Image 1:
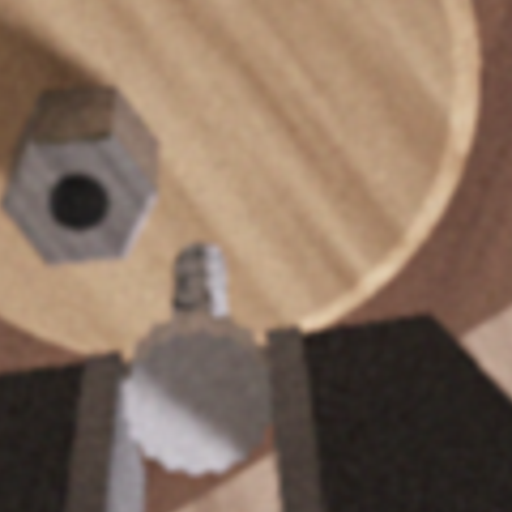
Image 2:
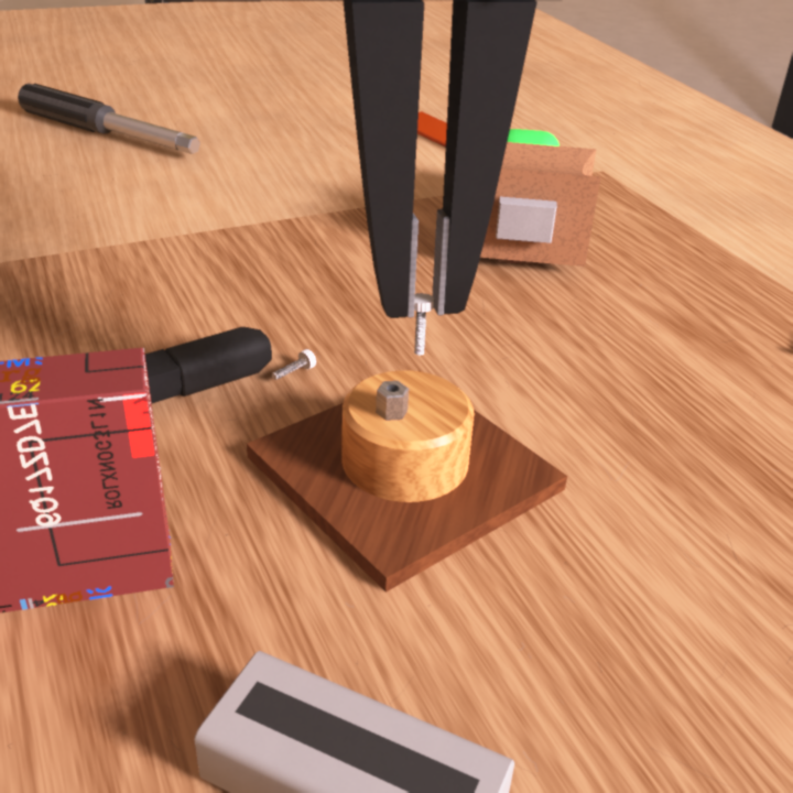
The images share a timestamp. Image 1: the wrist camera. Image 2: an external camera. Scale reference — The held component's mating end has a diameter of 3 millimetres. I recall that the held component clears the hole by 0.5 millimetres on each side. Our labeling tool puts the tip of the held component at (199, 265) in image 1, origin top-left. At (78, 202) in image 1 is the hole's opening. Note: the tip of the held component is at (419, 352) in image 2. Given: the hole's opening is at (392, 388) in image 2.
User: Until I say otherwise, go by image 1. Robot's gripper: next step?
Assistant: Swing the held component's back end 4° further from the camera, pivoting on its tip. Move the held component 7.3 mm to the left and 1.7 mm further from the camera. Then push it straight in.
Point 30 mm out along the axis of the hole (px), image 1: (42, 455)
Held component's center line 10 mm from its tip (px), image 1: (199, 337)
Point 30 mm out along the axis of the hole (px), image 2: (397, 301)
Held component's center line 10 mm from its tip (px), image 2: (420, 322)
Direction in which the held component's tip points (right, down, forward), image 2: [-0.03, 0.85, 0.53]
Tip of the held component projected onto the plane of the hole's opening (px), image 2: (416, 385)
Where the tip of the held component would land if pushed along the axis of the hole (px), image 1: (198, 183)
